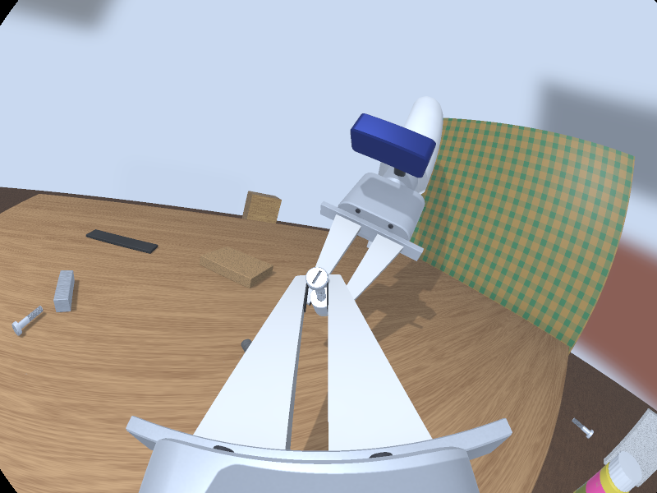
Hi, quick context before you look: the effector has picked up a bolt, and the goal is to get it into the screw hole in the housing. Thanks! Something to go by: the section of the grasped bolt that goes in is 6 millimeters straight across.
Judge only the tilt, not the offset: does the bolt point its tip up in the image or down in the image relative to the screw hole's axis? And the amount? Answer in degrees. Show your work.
Tip at (321, 296)
30 mm back along its center line: (318, 282)
If it were straight, that would be at (318, 282)
The difference has a component of 0.0 px up in the image
At about 1.82 px/mm, that's 0.0 / 1.82 = 0.0 mm
Its tail end leans asin(0.0 / 30) = 0° that way
Final answer: 0°
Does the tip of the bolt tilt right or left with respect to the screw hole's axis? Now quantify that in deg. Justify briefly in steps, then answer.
Tip at (321, 296)
30 mm back along its center line: (318, 282)
If it were straight, that would be at (318, 282)
The difference has a component of 0.0 px right
At about 1.9 px/mm, that's 0.0 / 1.9 = 0.0 mm
Its tail end leans asin(0.0 / 30) = 0° that way
Final answer: 0°
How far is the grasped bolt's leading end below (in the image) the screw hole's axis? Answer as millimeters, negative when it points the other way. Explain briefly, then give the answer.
Tip at (321, 296), screw hole at (321, 296)
Gap along the axis ≈ 13.7 mm
Pushed straight in, it lands at (322, 301)
Its miss has a component of 4.6 px down in the image
Scale that way ≈ 1.4 px/mm
Offset = 4.6 / 1.4 = 3.3 mm
Final answer: +3.3
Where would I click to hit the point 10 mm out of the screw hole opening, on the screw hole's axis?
(320, 293)
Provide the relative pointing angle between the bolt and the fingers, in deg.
51°
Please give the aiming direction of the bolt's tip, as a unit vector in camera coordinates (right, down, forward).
[0.01, 0.43, 0.90]
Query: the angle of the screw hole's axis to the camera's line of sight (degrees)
15°
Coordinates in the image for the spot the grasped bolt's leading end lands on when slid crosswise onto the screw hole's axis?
(319, 291)
